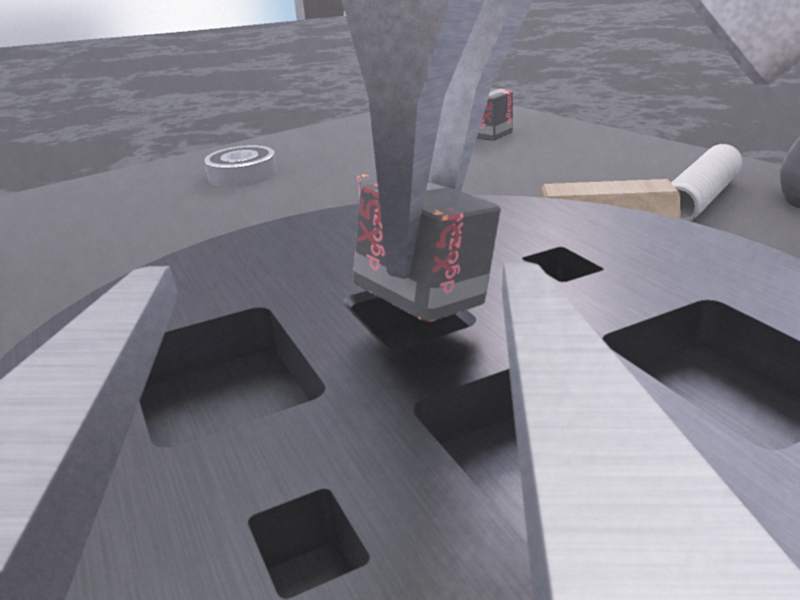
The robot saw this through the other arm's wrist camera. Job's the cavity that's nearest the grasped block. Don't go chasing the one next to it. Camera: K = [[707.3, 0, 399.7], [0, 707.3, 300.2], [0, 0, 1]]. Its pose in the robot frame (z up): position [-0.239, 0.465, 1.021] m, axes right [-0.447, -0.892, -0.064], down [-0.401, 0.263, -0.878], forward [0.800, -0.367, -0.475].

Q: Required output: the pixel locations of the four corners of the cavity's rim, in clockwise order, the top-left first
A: (347, 299), (419, 279), (472, 321), (393, 347)
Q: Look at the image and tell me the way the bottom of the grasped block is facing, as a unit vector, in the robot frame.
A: [0.00, 0.19, -0.98]
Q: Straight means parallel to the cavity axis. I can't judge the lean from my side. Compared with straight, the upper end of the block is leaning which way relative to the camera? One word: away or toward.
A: away
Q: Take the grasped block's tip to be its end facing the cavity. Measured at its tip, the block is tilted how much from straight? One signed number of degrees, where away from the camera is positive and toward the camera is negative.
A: -5°
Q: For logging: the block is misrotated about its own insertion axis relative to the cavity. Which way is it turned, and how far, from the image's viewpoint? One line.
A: counterclockwise 17 degrees
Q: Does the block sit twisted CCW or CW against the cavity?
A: It sits twisted 17° CCW.
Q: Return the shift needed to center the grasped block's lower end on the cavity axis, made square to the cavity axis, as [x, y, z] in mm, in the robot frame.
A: [8.0, -0.5, 0.0]
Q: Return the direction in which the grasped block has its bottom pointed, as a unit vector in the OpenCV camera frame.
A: [-0.11, 0.91, 0.40]
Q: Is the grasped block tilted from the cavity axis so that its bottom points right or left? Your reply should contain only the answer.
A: Left
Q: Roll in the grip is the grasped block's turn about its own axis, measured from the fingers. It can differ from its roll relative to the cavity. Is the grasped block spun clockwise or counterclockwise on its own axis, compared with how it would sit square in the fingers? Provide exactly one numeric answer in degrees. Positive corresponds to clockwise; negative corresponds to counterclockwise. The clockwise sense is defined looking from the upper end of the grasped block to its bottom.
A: 26
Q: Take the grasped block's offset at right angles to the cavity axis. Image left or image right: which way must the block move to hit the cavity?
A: Image left
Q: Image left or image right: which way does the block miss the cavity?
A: Image right
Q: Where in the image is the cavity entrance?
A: (407, 310)
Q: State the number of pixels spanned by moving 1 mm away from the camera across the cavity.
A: 1.8
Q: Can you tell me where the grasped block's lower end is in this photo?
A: (417, 293)
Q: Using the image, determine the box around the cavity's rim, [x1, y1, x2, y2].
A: [347, 279, 472, 347]
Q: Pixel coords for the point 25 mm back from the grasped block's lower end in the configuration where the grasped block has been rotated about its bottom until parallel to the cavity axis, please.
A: (412, 201)
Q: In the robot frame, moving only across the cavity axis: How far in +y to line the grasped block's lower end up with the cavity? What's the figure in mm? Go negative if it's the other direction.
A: -0.5
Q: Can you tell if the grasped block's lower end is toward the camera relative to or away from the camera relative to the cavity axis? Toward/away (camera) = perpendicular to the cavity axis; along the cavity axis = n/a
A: Toward
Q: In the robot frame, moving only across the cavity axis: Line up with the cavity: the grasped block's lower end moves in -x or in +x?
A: +x
